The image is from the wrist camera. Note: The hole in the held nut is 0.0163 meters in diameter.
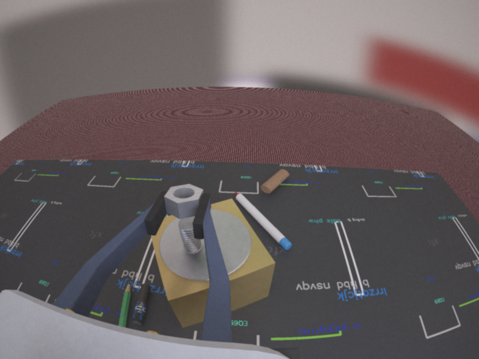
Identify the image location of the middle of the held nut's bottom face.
[185, 208]
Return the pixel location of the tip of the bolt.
[187, 222]
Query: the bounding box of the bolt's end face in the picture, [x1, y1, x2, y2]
[178, 216, 197, 229]
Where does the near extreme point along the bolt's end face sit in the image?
[189, 229]
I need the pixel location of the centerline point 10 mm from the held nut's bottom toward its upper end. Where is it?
[184, 197]
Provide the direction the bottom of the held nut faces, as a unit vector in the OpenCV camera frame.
[-0.03, 0.90, 0.43]
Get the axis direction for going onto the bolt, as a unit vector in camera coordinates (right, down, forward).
[-0.01, 0.81, 0.58]
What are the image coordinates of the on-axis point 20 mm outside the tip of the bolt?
[184, 203]
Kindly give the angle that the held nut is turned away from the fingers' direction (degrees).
90.8°
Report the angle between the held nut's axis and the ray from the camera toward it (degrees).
58.0°
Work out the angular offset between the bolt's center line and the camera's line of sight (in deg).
45.1°
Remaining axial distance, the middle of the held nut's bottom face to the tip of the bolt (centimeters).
1.15 cm
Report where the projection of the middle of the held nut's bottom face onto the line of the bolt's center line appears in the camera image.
[185, 212]
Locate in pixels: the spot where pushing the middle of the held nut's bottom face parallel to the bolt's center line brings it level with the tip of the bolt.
[187, 219]
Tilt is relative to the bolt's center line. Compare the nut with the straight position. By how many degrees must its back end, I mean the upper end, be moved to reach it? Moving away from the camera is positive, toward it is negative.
-9.4°
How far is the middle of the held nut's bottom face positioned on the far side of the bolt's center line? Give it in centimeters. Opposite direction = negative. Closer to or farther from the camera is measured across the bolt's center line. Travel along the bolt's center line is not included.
0.39
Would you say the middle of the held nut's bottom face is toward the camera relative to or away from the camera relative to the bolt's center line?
away
